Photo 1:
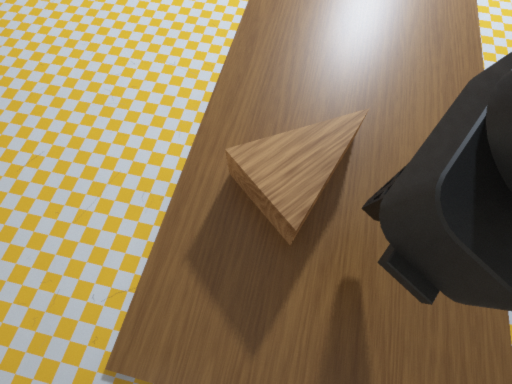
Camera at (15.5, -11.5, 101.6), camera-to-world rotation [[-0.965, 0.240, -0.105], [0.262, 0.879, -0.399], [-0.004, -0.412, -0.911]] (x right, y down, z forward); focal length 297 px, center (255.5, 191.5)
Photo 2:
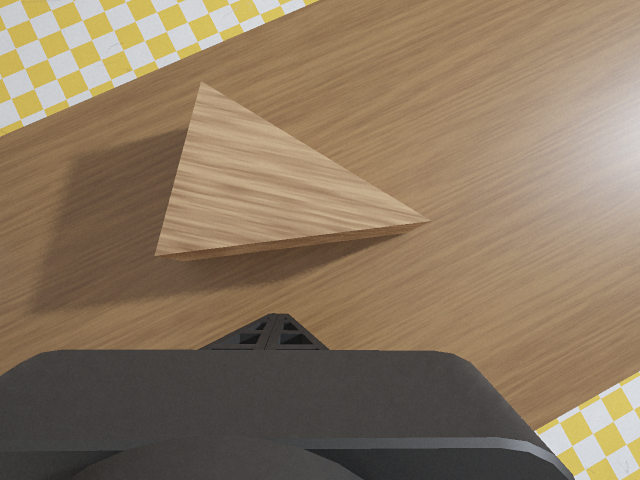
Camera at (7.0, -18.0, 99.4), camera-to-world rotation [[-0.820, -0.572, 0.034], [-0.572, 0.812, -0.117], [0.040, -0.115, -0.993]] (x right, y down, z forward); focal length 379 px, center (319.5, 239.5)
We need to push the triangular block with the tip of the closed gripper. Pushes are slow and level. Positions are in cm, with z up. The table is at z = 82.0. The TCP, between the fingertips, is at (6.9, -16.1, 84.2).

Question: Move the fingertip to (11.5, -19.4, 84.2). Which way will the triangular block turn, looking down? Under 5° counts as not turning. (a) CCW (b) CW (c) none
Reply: b
